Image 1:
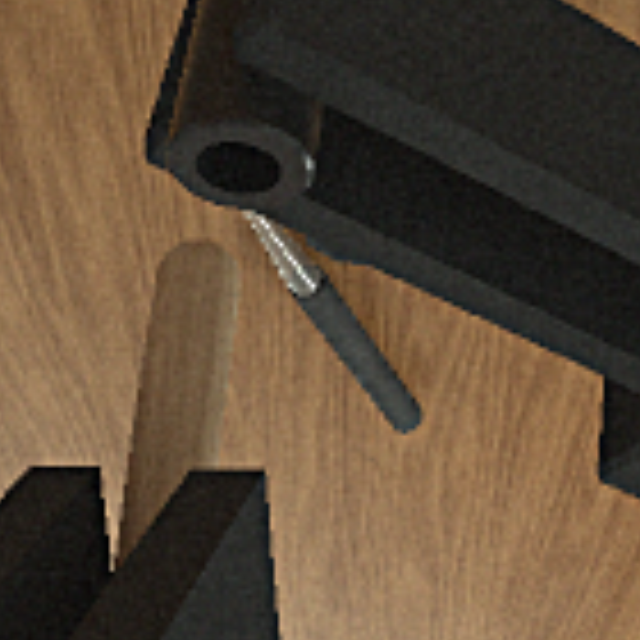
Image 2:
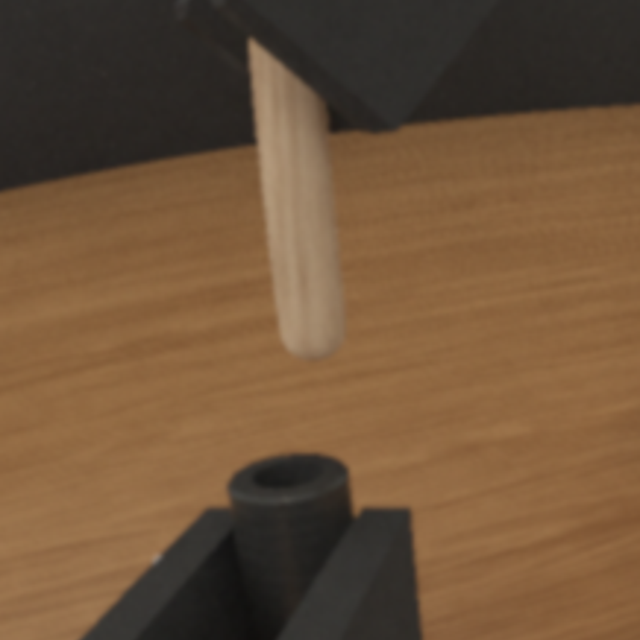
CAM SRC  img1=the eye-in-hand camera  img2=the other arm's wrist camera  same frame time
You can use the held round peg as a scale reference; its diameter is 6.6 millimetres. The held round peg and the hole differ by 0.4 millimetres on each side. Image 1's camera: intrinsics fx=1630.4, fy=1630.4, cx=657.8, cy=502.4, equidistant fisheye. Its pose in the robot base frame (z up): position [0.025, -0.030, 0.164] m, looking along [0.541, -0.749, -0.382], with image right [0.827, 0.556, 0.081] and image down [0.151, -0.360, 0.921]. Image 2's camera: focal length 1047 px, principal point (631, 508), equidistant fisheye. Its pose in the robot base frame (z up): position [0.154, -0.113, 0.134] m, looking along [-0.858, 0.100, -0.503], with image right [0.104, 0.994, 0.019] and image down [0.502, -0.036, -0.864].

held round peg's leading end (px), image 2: (317, 358)

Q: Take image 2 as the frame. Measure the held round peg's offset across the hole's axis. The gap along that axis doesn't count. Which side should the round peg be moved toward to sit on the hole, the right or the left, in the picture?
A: left

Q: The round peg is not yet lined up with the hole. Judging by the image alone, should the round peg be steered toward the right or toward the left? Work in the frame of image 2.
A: Toward the left
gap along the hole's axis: 11 mm
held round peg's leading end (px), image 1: (203, 246)

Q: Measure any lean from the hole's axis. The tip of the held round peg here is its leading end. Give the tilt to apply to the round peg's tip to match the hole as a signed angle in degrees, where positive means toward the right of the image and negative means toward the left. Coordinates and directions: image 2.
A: -2°
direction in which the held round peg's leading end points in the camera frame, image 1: [0.00, -0.92, 0.39]
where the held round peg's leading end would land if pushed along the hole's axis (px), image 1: (224, 134)
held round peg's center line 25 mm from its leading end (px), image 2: (290, 104)
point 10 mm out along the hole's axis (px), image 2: (275, 378)

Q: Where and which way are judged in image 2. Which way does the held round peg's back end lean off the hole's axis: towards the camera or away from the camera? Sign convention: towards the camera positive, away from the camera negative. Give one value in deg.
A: 2

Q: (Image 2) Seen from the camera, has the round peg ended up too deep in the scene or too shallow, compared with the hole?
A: Too deep

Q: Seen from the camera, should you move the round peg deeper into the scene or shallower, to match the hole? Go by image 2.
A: Shallower
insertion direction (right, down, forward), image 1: [0.01, -0.90, 0.43]
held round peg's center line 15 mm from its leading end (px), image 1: (178, 421)
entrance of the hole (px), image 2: (287, 474)
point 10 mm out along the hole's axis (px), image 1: (220, 268)
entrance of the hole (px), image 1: (238, 168)
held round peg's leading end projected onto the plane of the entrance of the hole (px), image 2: (328, 462)

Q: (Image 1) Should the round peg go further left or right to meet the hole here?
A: right

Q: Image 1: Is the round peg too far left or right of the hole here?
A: left
